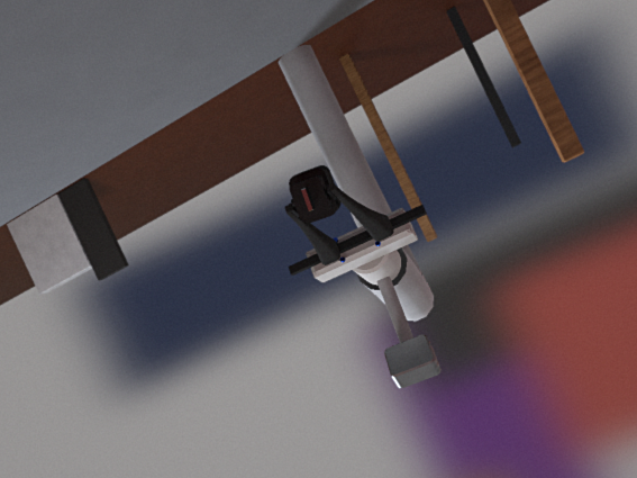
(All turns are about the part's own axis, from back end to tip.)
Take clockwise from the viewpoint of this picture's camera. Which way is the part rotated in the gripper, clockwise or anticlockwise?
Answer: Clockwise
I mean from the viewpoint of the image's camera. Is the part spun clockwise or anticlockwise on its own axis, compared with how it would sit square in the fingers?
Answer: Clockwise
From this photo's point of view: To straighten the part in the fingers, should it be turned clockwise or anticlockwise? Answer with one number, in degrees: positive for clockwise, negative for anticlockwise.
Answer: -7
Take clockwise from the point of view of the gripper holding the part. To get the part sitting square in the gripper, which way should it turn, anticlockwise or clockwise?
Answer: Clockwise
